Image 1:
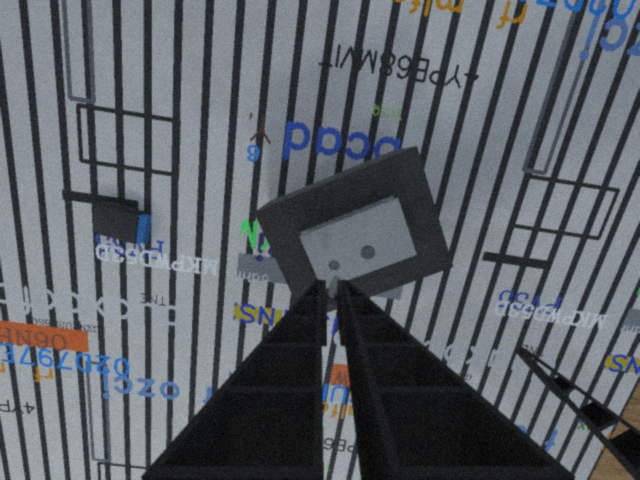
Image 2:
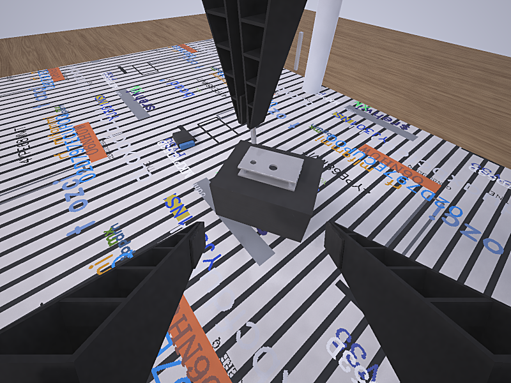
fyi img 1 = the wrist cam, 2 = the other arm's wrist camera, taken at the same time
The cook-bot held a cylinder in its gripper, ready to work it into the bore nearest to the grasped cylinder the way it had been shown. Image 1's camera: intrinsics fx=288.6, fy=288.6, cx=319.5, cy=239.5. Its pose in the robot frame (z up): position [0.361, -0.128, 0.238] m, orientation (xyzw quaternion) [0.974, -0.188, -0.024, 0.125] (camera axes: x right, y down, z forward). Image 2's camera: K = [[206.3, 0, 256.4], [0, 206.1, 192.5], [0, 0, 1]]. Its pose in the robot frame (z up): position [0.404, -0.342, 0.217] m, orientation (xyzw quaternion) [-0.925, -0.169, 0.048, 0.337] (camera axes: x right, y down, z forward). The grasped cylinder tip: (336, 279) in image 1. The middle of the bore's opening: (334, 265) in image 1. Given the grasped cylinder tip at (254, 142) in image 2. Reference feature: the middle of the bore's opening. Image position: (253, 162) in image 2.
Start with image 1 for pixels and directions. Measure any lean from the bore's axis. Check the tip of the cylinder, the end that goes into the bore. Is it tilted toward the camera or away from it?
Away from it

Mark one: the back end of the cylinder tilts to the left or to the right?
left

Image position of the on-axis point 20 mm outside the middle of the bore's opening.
(335, 277)

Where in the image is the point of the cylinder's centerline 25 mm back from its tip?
(331, 298)

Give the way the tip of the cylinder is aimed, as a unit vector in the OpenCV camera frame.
[0.14, -0.21, 0.97]

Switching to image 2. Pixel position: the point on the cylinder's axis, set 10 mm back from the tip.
(253, 133)

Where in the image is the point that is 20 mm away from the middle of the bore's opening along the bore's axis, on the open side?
(253, 146)

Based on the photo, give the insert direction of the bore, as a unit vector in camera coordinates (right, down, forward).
[-0.03, 0.64, 0.77]

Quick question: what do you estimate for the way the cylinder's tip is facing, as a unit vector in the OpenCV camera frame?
[0.05, 0.73, 0.68]

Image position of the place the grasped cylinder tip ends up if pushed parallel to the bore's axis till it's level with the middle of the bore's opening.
(253, 161)

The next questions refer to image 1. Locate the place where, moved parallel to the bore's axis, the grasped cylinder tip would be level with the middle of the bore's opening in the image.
(334, 264)
